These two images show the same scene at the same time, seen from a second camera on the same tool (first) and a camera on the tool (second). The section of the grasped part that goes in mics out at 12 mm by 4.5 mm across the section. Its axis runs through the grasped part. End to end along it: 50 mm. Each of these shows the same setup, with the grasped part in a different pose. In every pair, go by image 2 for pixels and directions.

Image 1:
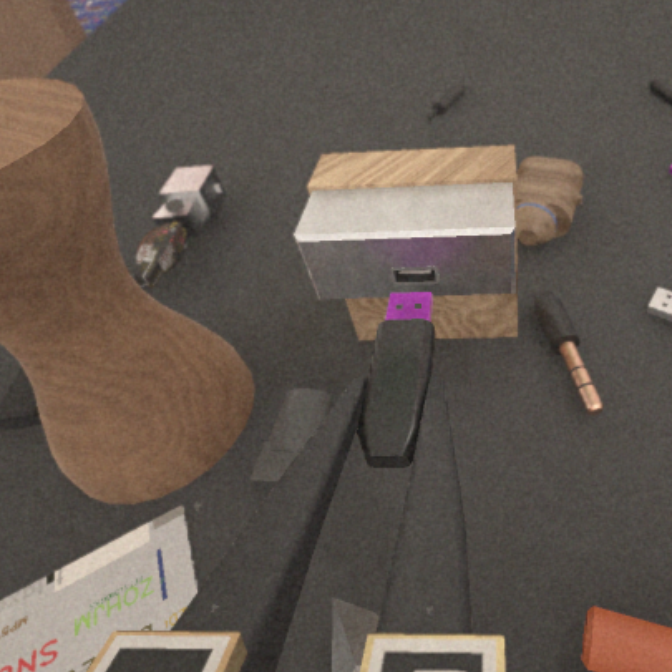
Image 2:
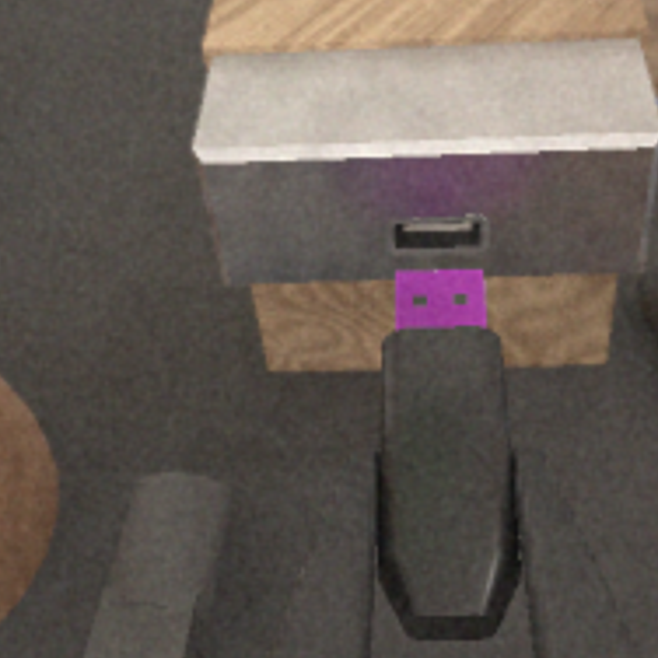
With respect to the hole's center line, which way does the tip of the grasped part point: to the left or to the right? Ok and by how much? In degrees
0.0°

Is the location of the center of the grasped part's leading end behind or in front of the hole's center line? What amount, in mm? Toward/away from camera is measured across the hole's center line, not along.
0.0 mm

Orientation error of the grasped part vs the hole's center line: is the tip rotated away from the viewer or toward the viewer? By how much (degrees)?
0.0°

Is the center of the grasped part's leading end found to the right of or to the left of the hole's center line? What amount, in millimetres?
0.0 mm

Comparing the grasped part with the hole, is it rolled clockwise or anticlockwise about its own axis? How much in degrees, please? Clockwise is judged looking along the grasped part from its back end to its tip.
0.0°
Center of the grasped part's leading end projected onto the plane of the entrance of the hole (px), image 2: [437, 235]
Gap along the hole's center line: 8.8 mm

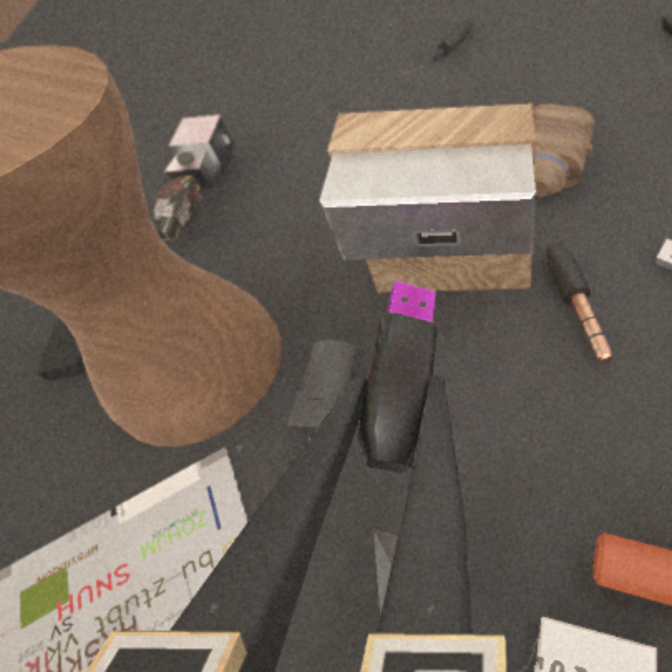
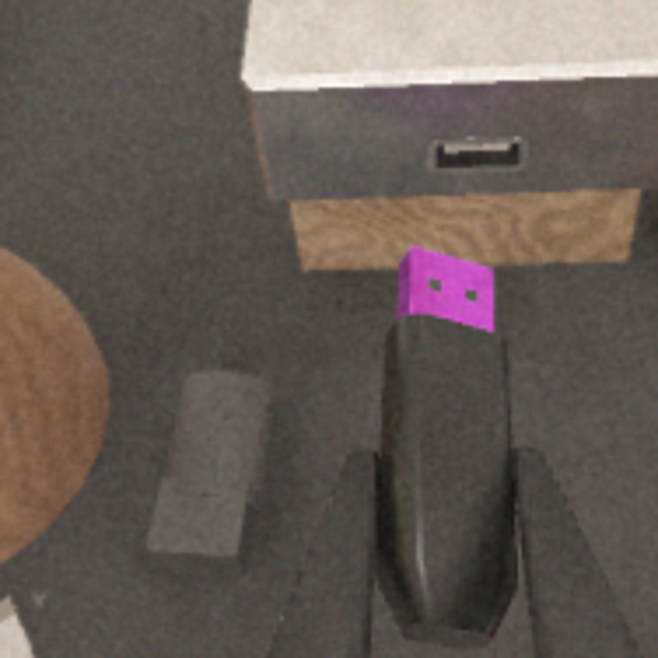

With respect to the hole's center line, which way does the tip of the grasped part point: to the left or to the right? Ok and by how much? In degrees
Right, 1.6°

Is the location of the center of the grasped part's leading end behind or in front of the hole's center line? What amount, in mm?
In front, 1.8 mm

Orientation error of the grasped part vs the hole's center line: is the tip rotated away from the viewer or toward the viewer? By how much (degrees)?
Away, 1.4°

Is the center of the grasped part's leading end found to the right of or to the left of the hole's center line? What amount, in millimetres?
Left, 5.3 mm

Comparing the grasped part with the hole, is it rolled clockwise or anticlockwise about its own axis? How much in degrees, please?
Clockwise, 26.1°
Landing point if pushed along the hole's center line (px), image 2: [441, 149]
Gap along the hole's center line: 21.2 mm

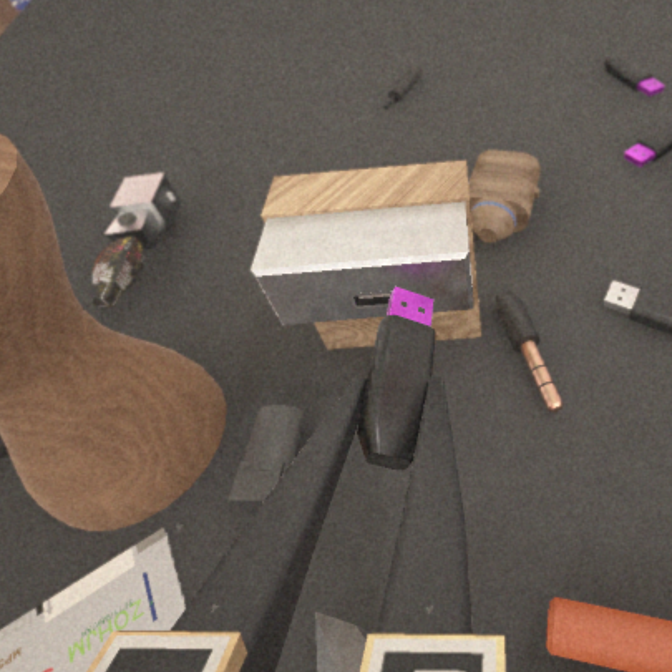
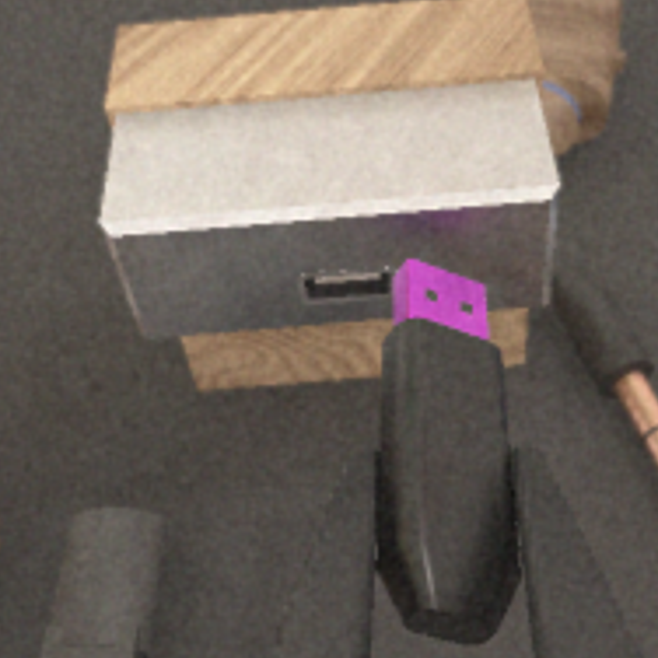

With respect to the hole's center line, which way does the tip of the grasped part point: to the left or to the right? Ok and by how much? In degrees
Right, 4.0°

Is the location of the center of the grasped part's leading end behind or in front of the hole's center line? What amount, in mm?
In front, 8.0 mm

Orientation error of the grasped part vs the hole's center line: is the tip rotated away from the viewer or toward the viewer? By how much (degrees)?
Away, 4.7°

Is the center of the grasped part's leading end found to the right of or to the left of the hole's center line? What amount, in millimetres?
Right, 13.0 mm

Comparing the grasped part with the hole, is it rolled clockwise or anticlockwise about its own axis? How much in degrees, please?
Clockwise, 29.9°
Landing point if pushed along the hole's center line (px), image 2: [434, 243]
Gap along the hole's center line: 6.7 mm
